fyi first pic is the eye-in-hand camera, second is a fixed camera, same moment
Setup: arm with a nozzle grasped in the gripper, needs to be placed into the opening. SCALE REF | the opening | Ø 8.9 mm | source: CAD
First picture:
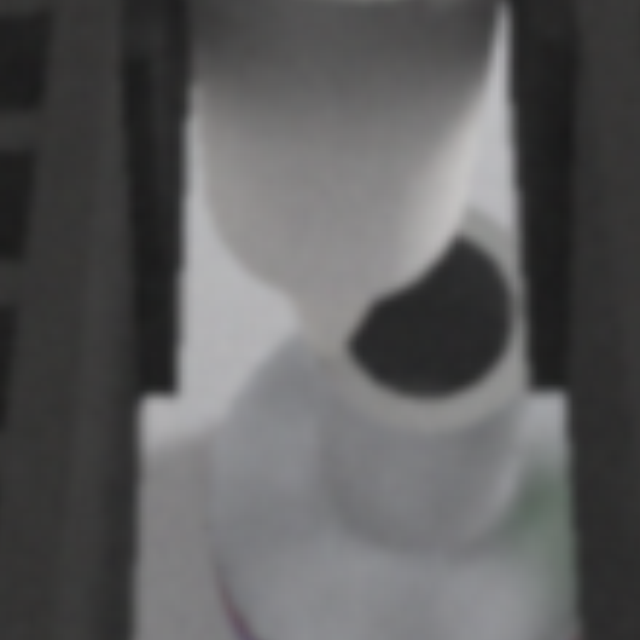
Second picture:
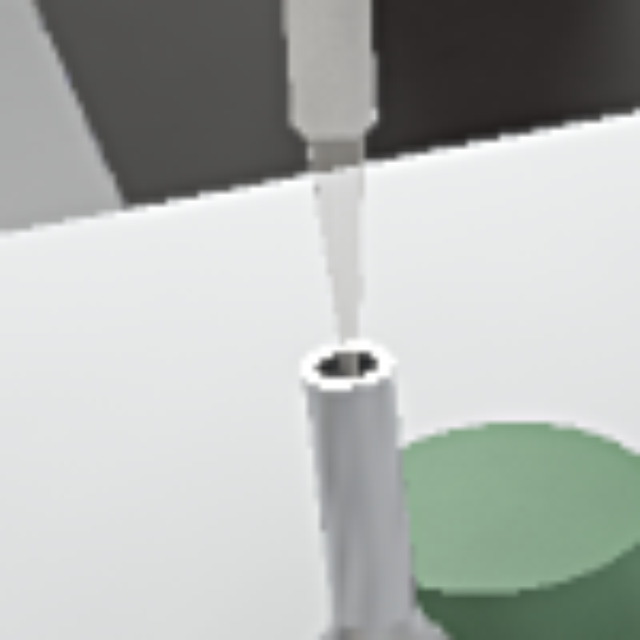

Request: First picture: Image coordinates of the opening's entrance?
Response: (426, 313)

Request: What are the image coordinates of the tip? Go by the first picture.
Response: (326, 343)

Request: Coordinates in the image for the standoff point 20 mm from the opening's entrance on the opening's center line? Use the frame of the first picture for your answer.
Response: (433, 216)

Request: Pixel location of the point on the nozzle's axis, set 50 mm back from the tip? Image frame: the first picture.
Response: (338, 105)

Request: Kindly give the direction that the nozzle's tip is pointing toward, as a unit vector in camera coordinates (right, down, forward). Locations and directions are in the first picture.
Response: [0.01, 0.29, 0.96]

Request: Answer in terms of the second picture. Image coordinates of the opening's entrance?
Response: (347, 365)

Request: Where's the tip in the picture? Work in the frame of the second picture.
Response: (351, 383)

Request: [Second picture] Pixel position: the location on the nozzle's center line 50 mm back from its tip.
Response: (328, 34)

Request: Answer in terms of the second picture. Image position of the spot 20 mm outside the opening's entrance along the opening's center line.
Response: (333, 232)

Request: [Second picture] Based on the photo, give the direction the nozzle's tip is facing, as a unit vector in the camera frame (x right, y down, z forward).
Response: [0.02, 0.89, 0.45]

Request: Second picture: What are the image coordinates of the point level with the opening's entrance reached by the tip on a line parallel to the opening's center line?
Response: (351, 384)

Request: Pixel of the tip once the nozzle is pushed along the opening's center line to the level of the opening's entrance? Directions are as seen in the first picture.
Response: (326, 344)

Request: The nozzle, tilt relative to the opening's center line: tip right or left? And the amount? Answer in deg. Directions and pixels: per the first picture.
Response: left, 1.0°

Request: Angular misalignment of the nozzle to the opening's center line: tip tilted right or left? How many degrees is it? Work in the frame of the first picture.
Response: left, 1.0°

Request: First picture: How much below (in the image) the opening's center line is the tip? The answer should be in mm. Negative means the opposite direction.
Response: +1.6

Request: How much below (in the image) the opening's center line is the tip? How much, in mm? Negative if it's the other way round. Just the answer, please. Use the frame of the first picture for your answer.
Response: +1.6

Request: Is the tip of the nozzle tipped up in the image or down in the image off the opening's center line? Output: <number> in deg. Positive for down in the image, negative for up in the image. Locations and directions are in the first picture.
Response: -1.9

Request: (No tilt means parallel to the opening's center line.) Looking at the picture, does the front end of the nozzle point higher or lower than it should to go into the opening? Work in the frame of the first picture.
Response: higher
